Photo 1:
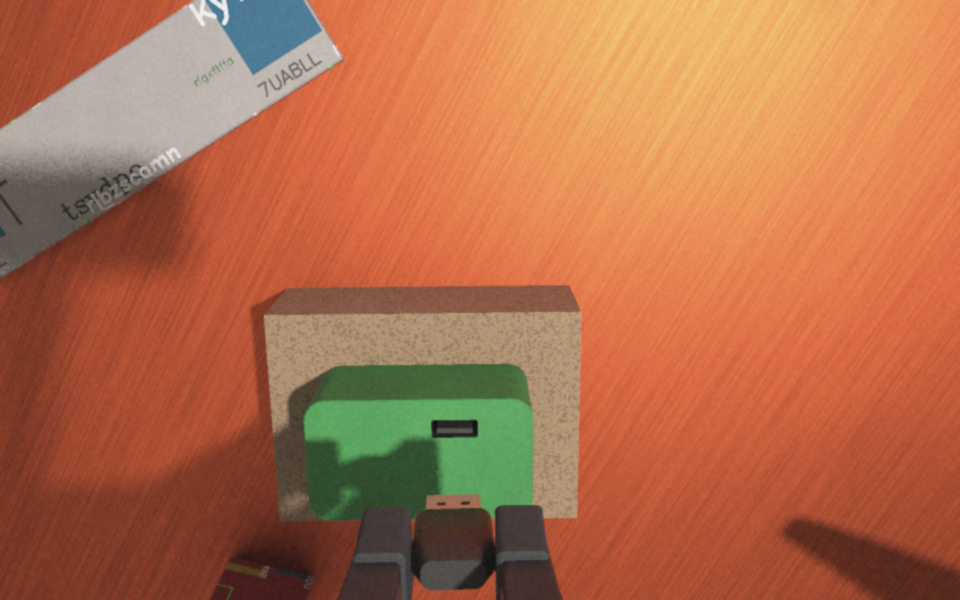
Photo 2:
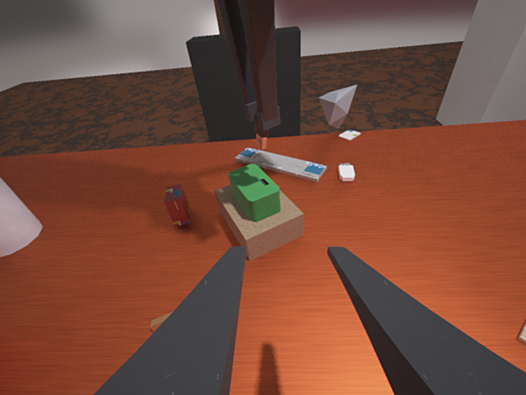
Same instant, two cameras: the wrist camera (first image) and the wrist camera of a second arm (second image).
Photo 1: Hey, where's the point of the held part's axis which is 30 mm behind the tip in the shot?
[453, 561]

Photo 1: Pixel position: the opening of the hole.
[454, 428]

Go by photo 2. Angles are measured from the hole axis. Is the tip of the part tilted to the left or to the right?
The tip is tilted to the left.

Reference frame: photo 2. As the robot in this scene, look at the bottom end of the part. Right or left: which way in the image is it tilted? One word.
left

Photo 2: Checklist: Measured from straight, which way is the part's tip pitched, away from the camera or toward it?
The tip is pitched 1.7° toward the camera.

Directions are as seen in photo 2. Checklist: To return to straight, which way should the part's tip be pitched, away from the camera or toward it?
The tip should be pitched 1.7° away from the camera.

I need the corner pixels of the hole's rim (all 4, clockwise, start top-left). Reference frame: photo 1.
[430, 420], [477, 419], [478, 437], [431, 438]

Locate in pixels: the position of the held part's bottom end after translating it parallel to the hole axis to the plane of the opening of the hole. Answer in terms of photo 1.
[457, 427]

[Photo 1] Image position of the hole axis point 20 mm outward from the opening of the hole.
[452, 460]

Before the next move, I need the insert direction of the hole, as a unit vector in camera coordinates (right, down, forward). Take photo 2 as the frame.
[0.09, 0.77, 0.64]

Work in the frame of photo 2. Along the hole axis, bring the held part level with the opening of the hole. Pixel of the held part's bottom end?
[265, 182]

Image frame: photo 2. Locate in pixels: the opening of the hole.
[264, 181]

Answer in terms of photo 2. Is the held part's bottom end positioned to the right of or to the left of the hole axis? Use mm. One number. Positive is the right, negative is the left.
+1

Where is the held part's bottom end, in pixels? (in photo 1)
[453, 504]

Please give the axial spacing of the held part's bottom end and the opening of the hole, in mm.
43 mm

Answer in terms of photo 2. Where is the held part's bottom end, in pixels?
[261, 146]

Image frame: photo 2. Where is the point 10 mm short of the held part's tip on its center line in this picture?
[261, 136]

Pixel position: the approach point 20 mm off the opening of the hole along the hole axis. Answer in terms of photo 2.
[262, 166]

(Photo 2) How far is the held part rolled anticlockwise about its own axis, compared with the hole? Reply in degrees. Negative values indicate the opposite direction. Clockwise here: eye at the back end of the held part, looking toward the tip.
+0.2
